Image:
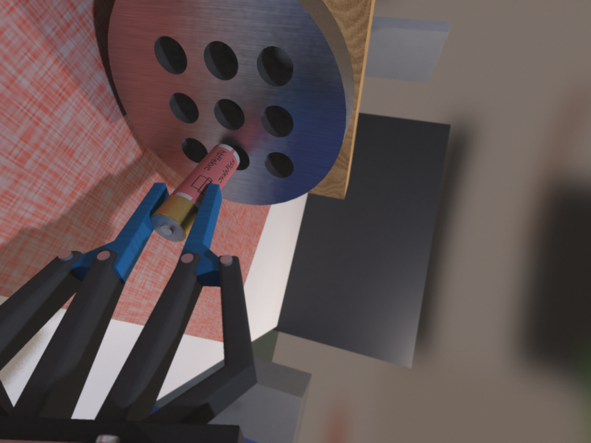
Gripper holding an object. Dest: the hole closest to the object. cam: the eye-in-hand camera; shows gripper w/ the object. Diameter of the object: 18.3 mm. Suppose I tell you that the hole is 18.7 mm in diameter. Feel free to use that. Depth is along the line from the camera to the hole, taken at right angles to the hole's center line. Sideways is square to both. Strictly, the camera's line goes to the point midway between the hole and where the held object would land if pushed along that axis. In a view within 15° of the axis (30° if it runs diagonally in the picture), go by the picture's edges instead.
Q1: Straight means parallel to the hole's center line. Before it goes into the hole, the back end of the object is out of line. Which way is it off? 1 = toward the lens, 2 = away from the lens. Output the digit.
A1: 1
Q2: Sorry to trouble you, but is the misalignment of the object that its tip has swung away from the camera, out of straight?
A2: Yes
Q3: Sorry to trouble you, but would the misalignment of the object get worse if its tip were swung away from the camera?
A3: Yes
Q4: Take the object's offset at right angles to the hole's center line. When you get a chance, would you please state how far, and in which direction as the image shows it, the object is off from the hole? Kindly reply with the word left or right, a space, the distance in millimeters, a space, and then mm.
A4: left 5 mm
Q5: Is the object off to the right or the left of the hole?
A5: It's off to the left.
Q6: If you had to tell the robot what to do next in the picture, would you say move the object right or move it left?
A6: I'd say move it right.
